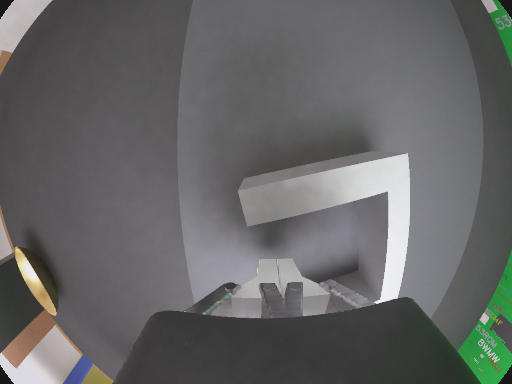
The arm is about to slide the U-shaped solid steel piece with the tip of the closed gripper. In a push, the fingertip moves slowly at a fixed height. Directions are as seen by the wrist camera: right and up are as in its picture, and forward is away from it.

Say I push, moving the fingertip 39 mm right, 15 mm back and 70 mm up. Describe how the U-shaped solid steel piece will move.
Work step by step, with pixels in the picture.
The push goes from (275, 273) to (358, 137).
In the picture, it goes mostly up.
The center of mass is at (348, 248).
The push's line passes left of the center of mass.
Pushing up, left of the center of mass, turns it clockwise.
Answer: It slides, and turns clockwise by about 25° (seen from above).
